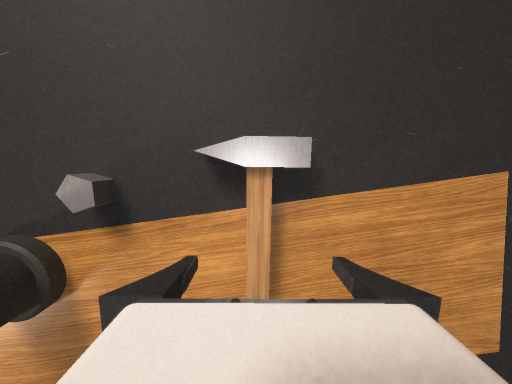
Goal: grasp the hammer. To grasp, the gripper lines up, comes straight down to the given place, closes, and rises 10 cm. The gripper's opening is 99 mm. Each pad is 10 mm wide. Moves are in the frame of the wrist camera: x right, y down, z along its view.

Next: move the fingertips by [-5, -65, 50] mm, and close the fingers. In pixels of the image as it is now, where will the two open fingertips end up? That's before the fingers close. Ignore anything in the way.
[208, 178] and [307, 179]

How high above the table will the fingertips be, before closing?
9 mm

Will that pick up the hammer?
Yes
